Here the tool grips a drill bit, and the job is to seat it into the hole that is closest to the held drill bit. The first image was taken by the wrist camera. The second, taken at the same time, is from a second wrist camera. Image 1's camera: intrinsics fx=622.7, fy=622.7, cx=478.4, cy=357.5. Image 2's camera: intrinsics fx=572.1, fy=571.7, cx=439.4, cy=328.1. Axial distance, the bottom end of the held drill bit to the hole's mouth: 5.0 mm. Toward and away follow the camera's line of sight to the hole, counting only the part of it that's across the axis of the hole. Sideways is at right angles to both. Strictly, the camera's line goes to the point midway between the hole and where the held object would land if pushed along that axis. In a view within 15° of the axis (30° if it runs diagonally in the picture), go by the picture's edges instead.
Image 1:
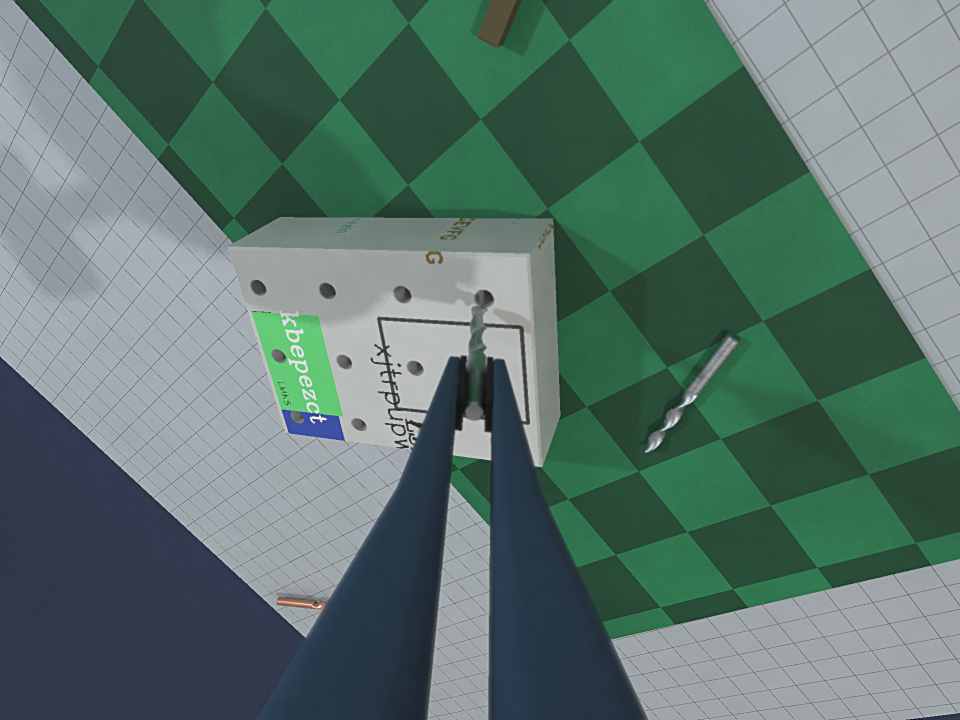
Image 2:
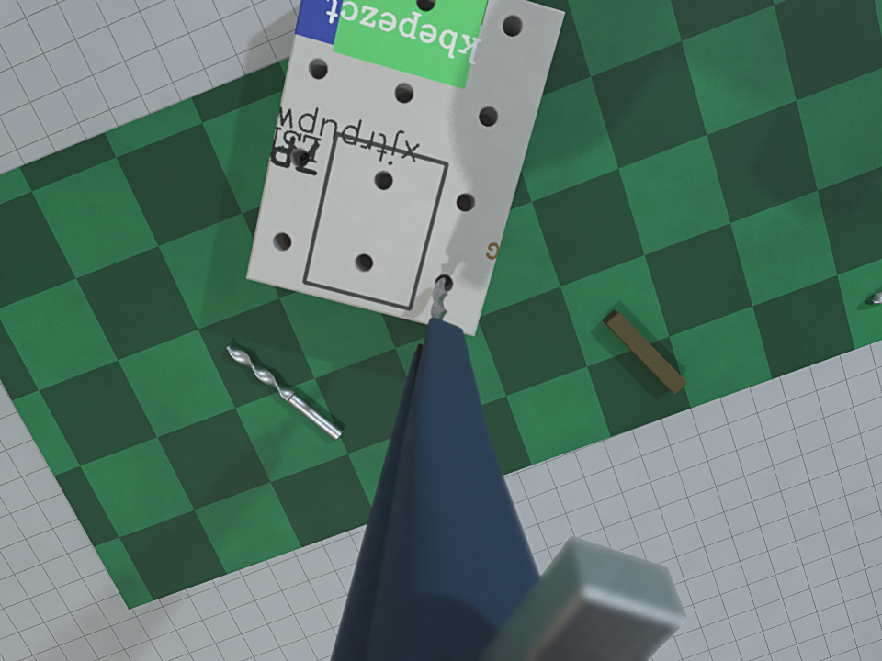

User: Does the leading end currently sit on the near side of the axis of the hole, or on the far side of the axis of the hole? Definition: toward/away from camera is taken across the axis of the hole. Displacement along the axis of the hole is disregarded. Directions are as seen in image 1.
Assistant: Far side

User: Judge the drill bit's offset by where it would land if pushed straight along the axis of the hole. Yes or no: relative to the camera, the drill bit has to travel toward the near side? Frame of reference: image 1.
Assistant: Yes

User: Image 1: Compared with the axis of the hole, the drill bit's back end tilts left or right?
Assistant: Right

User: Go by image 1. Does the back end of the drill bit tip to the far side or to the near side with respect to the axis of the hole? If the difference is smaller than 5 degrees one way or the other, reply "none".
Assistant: Near side

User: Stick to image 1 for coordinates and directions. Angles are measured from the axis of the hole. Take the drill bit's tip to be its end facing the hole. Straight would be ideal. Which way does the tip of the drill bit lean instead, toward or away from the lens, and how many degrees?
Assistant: Away from the lens, 12°

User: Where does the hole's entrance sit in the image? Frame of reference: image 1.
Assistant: (484, 299)

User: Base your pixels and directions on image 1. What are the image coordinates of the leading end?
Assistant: (479, 309)

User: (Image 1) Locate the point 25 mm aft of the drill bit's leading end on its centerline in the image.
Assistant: (477, 341)

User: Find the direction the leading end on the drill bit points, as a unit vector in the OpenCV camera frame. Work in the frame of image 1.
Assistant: [0.02, -0.47, 0.88]

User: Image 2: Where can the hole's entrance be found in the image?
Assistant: (444, 283)

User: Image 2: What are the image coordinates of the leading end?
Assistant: (440, 283)

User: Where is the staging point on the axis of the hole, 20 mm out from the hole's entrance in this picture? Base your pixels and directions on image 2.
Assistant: (445, 290)

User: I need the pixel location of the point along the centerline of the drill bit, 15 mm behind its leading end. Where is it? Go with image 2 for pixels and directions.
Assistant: (439, 300)

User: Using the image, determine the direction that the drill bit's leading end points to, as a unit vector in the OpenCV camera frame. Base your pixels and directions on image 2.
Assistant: [0.02, -0.47, 0.88]

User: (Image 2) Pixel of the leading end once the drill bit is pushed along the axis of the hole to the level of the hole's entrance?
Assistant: (440, 282)

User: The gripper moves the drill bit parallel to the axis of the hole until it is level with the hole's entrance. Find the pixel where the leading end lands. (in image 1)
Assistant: (484, 302)
